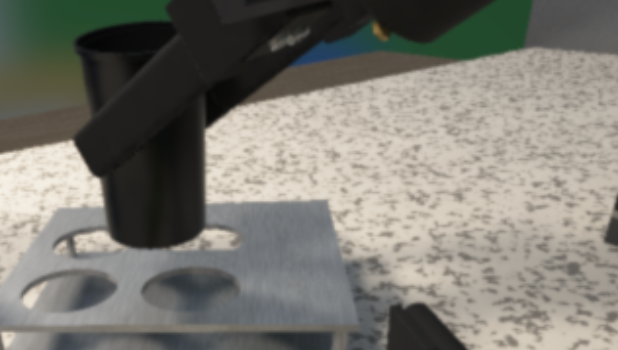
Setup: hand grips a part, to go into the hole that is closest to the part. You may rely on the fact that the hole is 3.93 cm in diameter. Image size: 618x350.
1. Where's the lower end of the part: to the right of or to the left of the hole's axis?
Left

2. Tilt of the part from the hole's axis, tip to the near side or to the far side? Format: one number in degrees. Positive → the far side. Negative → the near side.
6

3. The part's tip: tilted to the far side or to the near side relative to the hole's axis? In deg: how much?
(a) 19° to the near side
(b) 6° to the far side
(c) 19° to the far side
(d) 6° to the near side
b
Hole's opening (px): (190, 288)
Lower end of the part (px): (156, 225)
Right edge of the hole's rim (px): (240, 284)
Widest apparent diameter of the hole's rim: 100 px
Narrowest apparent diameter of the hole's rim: 45 px
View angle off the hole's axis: 64°
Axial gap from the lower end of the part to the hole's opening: 28 mm
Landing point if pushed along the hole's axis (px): (162, 292)
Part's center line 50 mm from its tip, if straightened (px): (144, 81)
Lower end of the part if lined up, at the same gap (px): (187, 220)
